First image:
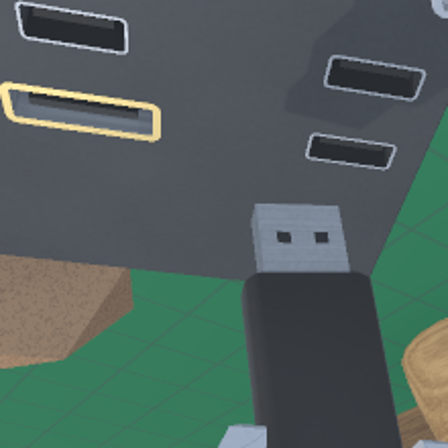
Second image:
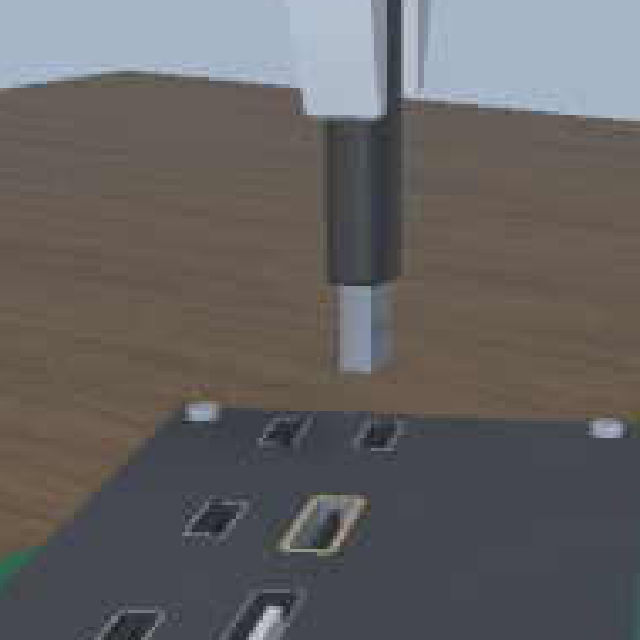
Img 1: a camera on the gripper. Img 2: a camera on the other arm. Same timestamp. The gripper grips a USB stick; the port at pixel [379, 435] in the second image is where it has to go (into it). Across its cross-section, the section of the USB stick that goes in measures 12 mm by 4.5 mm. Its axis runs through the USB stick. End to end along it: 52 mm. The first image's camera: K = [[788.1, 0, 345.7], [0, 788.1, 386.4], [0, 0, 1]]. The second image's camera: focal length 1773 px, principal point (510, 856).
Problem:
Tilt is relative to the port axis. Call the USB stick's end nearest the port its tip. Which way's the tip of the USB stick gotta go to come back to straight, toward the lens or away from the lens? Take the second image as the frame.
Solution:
Away
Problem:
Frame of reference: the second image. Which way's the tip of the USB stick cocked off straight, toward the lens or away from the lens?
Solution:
Toward
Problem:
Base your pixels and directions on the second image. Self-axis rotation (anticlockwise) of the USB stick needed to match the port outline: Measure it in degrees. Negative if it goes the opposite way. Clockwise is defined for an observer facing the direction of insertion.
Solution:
2
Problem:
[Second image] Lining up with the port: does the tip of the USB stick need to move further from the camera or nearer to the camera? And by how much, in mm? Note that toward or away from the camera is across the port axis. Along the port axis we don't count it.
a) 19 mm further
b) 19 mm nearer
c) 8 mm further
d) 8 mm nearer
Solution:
c
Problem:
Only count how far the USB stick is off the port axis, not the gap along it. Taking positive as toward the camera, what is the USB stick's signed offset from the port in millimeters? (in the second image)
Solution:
+8 mm
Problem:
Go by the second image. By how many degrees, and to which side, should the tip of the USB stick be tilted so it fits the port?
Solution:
2° to the right
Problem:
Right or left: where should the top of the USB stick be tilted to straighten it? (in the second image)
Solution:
left
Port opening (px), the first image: (350, 151)
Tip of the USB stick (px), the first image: (294, 212)
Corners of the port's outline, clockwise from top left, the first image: (313, 134), (394, 146), (386, 168), (307, 156)
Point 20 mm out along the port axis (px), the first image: (352, 263)
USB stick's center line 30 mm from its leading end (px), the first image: (324, 407)
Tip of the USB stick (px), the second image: (365, 367)
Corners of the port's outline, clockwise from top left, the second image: (371, 422), (402, 423), (387, 448), (355, 447)
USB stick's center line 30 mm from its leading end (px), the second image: (364, 144)
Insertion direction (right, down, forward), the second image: [0.00, 0.86, 0.51]
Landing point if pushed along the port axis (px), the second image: (368, 452)
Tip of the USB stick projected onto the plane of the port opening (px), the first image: (296, 144)
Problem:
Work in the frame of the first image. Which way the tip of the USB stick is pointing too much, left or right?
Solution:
It points too much to the left.
